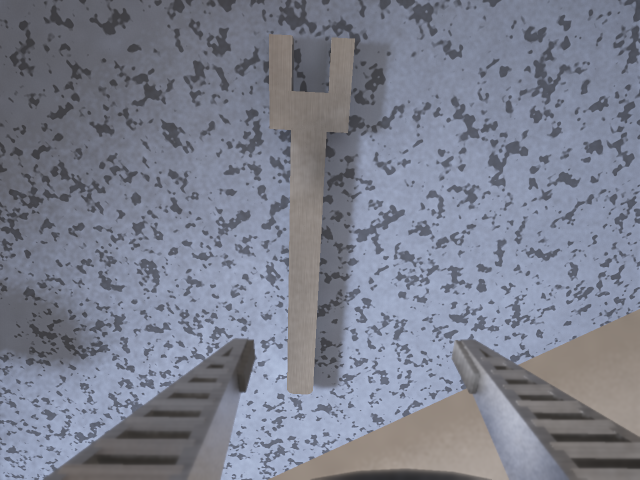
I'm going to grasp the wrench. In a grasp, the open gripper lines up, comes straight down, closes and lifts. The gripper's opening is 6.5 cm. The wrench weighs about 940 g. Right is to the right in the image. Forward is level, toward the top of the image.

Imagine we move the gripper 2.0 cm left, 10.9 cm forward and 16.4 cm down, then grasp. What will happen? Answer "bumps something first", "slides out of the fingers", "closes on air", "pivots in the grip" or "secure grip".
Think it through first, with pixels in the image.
Open fingertips: (259, 51) and (357, 51)
Their height above the table: 0.4 cm
Way in: clear.
The fingers overlap it by 1.1 cm from their tips.
Width at the pads: 5.3 cm
Once gripped, the pads press on it head-on.
Weight: about 940 g
Center of mass: (305, 232), 12.7 cm horizontally from the middle of where it's gripped
That's more twist than the pads can resist.
Answer: pivots in the grip

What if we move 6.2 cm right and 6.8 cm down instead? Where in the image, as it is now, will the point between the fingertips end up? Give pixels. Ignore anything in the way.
(463, 261)
